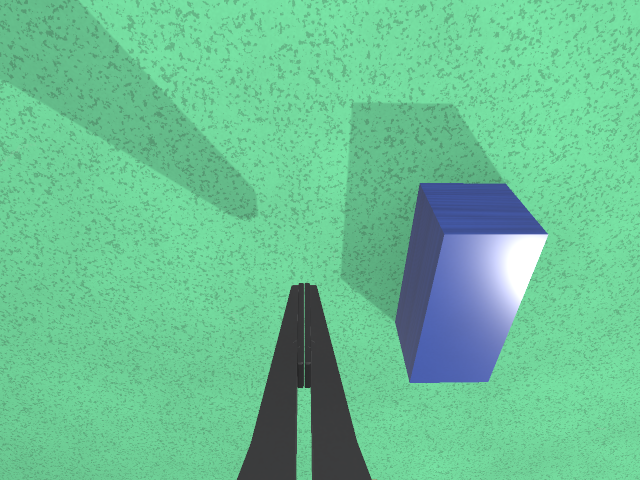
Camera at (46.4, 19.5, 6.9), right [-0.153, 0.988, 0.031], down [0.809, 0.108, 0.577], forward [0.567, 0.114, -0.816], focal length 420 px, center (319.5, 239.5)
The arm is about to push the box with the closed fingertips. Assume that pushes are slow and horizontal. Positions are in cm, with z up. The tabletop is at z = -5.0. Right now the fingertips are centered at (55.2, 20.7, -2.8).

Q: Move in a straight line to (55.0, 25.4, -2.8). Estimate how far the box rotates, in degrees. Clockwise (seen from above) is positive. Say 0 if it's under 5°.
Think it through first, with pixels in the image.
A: The push goes from (304, 294) to (449, 303).
In the image, it goes mostly right.
The center of mass is at (455, 287). Projected to the push's height, it's at (462, 303).
The push's line passes through the center of mass.
Pushing right, through the center of mass, slides it with almost no turn.
Answer: 0
